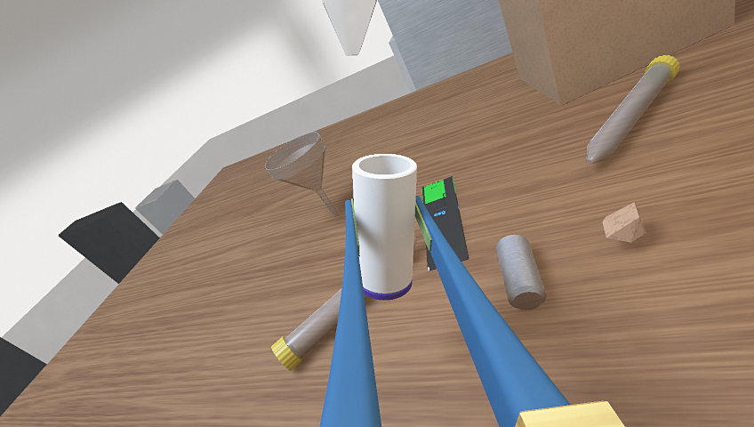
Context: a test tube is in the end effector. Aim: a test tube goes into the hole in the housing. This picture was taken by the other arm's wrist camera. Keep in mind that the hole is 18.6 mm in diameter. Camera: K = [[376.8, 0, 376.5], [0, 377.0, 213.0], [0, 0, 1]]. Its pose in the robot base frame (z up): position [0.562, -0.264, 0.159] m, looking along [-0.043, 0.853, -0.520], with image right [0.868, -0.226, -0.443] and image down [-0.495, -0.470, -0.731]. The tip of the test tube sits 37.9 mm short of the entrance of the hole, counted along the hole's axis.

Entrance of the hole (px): (384, 164)
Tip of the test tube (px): (352, 55)
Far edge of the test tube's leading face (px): (352, 54)
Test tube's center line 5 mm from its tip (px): (351, 35)
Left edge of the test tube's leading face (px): (345, 55)
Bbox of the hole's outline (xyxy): [358, 155, 410, 174]
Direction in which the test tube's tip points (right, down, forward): [0.02, 0.90, 0.44]
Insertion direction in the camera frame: [0.01, 0.87, 0.49]
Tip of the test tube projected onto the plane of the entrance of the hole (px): (357, 178)
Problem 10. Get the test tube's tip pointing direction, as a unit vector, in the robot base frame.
[-0.44, -0.06, -0.89]
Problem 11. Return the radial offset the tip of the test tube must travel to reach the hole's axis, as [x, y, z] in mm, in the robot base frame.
[10.5, 9.5, -5.2]
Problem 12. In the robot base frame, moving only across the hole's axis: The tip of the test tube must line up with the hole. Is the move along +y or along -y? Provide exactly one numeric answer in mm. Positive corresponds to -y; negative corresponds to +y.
-10
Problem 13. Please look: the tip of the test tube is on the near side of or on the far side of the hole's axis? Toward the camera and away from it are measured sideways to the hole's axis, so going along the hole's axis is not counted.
Near side
